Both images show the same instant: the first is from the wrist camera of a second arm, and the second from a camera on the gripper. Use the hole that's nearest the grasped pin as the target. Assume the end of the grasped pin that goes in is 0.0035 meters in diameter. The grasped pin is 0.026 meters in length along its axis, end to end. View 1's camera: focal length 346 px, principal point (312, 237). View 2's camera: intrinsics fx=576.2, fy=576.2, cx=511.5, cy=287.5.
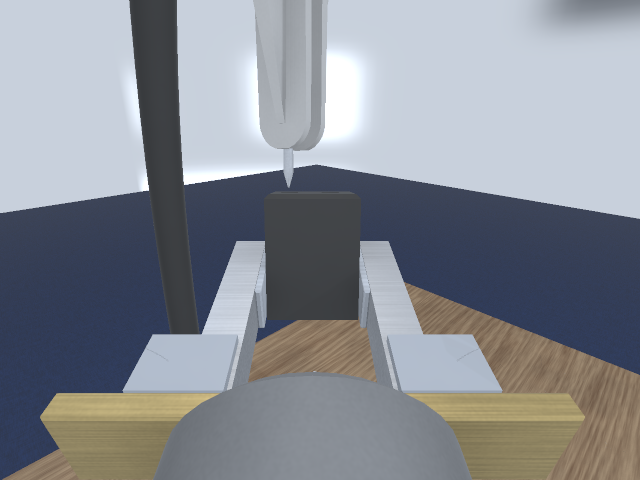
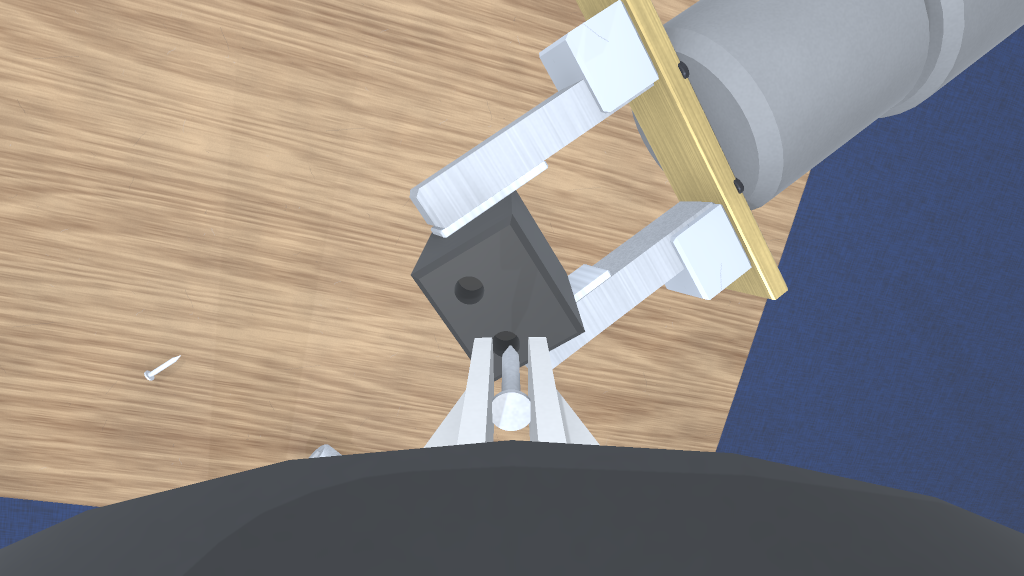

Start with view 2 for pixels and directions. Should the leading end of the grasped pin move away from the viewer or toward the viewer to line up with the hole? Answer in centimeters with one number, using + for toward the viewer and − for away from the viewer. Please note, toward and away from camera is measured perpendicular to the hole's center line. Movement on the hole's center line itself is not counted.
-0.03

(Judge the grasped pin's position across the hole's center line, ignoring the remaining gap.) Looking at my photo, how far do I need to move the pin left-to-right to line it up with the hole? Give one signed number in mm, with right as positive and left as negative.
-1.0 mm

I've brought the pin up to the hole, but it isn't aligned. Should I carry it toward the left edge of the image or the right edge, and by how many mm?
The left edge, 1.0 mm

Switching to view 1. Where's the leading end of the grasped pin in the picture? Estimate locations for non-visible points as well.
(288, 187)

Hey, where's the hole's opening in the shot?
(289, 192)

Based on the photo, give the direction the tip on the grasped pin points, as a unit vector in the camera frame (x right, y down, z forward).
[0.00, 0.99, 0.17]

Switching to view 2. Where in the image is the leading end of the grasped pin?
(510, 346)

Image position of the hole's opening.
(505, 344)

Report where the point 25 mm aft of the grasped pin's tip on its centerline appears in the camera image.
(511, 408)

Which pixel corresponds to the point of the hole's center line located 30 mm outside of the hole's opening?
(505, 419)

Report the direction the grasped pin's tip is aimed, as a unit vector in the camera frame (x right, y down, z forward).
[-0.01, -0.34, 0.94]

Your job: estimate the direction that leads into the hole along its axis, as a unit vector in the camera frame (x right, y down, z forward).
[-0.01, -0.34, 0.94]

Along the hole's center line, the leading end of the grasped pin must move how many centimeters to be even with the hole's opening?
0.17 cm

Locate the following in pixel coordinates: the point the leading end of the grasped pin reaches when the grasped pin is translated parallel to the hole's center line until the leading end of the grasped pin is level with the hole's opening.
(510, 342)

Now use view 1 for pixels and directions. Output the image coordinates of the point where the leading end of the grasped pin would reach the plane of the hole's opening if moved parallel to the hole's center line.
(288, 192)

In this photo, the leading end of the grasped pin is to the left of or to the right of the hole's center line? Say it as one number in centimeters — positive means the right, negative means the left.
-0.03
